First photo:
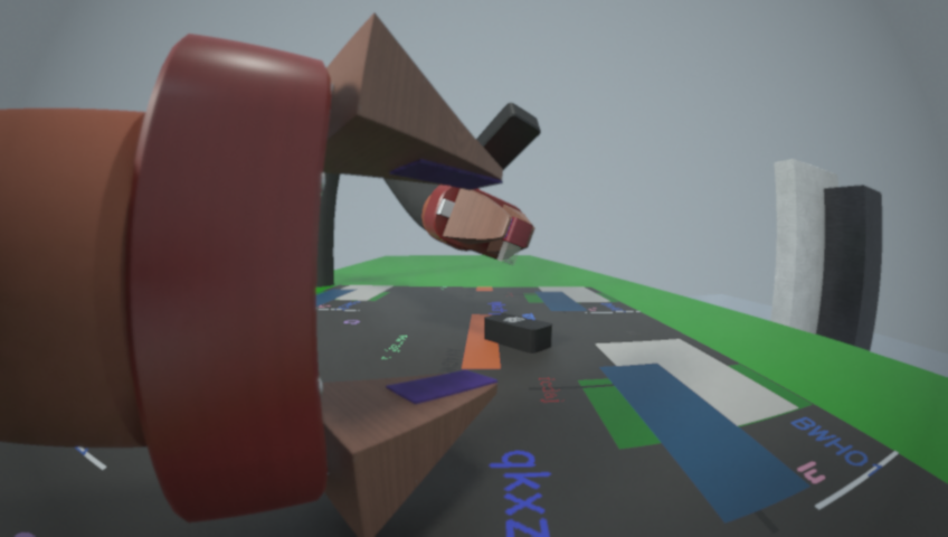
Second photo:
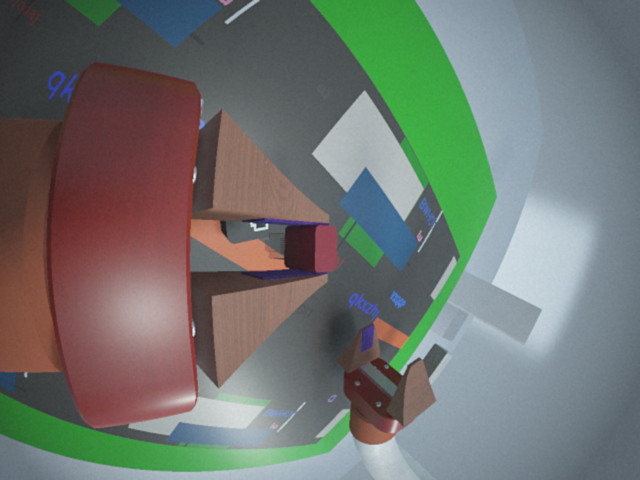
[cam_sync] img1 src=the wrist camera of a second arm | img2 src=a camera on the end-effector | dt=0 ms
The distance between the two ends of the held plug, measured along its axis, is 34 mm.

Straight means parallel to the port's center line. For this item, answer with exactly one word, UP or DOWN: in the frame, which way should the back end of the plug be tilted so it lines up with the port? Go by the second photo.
DOWN

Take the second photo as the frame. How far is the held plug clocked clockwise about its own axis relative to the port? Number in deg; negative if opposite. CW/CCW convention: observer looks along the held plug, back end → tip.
14

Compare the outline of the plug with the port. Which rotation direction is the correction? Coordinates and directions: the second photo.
Counterclockwise
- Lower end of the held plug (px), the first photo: (505,263)
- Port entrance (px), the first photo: (514,319)
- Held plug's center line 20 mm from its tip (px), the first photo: (515,237)
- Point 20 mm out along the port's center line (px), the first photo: (515,293)
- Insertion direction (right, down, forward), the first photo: [0.00, 1.00, 0.09]
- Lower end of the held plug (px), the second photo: (274,245)
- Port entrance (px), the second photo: (260,219)
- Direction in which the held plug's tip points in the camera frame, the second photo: [-0.68, -0.01, 0.73]
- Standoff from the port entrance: 41.4 mm
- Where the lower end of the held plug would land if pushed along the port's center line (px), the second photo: (245,221)
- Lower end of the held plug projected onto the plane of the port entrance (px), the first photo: (504,317)
